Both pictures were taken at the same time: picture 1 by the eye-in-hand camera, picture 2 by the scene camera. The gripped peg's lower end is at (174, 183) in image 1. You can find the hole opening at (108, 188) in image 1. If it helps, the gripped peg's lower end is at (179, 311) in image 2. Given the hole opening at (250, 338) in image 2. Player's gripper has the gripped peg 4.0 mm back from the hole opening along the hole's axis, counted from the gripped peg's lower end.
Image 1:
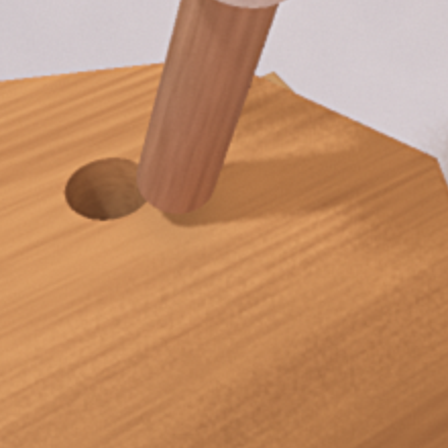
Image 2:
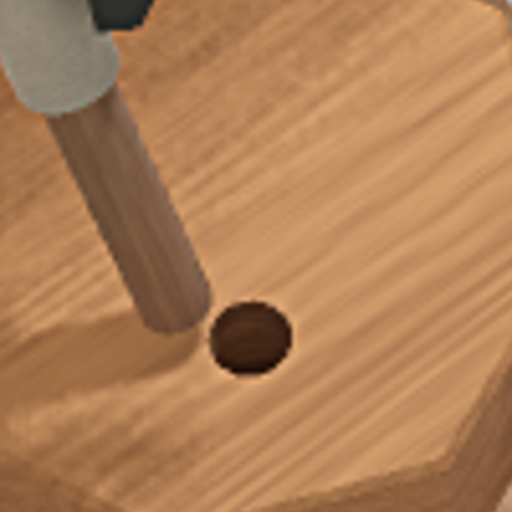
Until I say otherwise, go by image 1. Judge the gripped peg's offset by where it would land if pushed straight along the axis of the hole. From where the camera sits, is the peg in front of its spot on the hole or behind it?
in front
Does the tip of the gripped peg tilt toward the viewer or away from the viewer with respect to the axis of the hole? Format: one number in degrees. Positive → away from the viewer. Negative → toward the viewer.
16
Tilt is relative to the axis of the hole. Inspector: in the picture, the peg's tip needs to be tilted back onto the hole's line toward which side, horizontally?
Right
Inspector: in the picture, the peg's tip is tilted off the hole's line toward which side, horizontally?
Left
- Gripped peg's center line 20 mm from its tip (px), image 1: (200, 97)
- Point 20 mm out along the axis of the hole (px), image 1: (99, 69)
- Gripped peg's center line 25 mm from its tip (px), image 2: (122, 187)
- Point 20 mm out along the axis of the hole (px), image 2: (238, 271)
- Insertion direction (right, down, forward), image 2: [0.04, 0.46, 0.89]
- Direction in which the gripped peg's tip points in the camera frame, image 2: [0.25, 0.65, 0.72]
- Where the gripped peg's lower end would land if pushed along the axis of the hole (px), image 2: (182, 324)
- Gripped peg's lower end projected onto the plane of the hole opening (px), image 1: (175, 205)
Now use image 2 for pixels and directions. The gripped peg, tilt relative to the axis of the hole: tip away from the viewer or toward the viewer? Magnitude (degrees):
16 deg toward
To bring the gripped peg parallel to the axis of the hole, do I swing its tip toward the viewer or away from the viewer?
Away
